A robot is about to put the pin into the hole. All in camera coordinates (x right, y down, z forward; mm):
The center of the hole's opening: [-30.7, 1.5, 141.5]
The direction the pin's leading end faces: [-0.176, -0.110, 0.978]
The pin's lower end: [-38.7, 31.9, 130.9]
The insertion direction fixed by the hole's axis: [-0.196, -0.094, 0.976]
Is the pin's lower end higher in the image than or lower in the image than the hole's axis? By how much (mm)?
29.3 mm lower
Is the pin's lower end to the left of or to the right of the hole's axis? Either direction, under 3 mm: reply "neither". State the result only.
Left
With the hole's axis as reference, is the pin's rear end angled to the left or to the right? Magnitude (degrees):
1° left
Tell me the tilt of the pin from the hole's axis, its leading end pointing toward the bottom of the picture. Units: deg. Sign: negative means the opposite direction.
-1
